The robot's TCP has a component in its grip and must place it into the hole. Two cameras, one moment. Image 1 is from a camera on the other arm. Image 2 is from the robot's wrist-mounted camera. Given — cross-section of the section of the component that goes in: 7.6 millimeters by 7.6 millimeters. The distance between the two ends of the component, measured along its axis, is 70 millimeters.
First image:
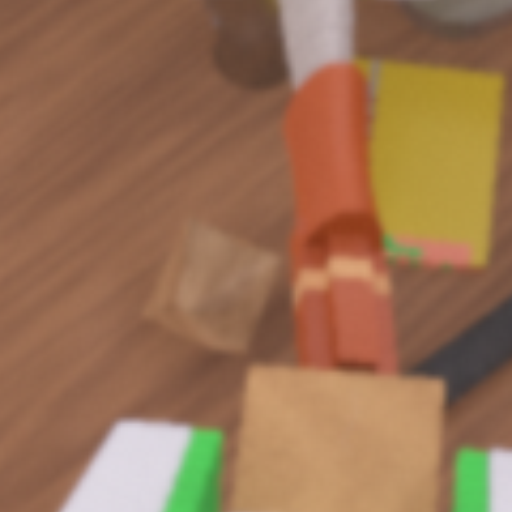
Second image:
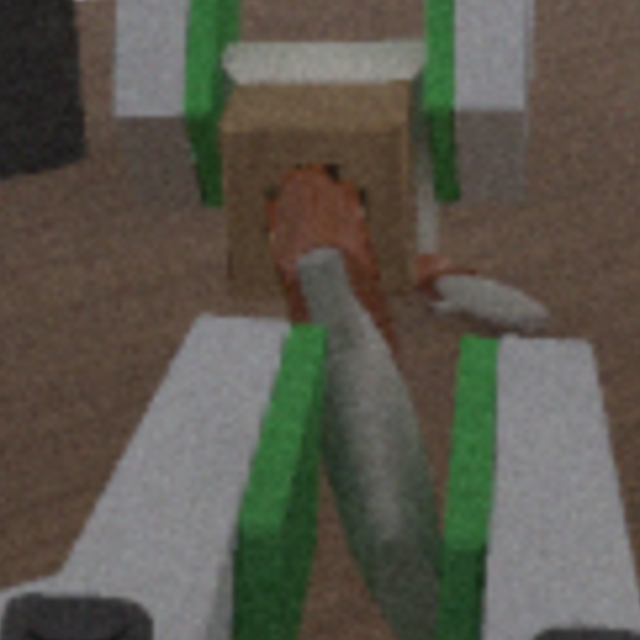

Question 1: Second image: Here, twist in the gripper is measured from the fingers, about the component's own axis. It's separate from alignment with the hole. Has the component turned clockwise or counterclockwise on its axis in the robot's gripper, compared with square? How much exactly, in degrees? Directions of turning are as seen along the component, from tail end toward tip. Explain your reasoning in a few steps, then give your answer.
Across its tip, its midline runs from [269, 220] to [357, 195]
Square in the fingers, that would run from [267, 206] to [358, 208]
So it's rolled about 18° counterclockwise
Answer: counterclockwise, 18 degrees
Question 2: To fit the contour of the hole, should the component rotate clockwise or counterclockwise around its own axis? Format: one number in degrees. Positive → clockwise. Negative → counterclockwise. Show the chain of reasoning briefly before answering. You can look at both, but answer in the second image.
Across its tip, its midline runs from [269, 220] to [357, 195]
Matched to the hole, that would run from [267, 211] to [358, 204]
So it's rolled about 12° counterclockwise
Answer: 12
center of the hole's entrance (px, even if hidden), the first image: [346, 418]
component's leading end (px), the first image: [349, 384]
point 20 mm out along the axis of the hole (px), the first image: [365, 225]
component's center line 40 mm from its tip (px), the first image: [319, 23]
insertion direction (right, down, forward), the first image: [-0.05, 0.85, -0.52]
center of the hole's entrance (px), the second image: [316, 213]
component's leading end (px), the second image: [313, 207]
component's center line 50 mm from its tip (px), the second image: [373, 450]
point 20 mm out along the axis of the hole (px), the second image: [296, 295]
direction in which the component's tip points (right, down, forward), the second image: [-0.20, -0.32, 0.93]
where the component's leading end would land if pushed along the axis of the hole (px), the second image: [315, 198]
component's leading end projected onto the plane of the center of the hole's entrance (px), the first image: [346, 410]
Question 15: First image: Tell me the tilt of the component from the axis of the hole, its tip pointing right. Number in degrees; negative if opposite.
9
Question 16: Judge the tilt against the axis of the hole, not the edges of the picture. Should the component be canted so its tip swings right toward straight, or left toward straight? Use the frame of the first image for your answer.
Left
